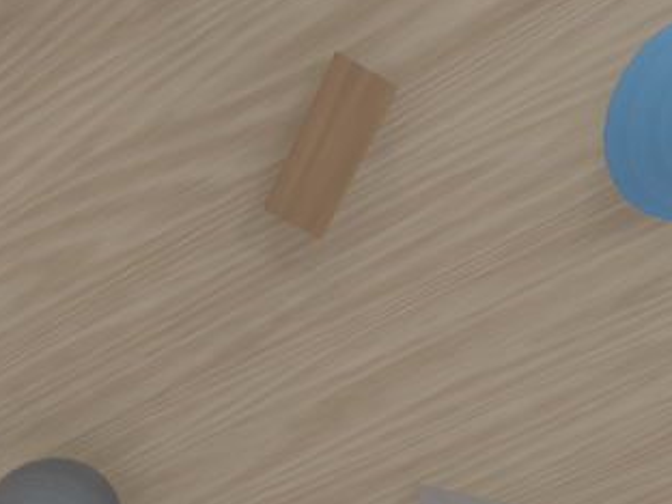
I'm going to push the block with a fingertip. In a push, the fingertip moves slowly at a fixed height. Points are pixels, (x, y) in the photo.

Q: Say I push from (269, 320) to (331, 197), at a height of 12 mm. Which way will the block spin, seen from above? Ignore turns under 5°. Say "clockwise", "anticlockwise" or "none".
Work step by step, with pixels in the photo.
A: In the photo, it goes mostly up.
The center of mass is at (327, 150).
The push's line passes right of the center of mass.
Pushing up, right of the center of mass, turns it counterclockwise.
Answer: anticlockwise
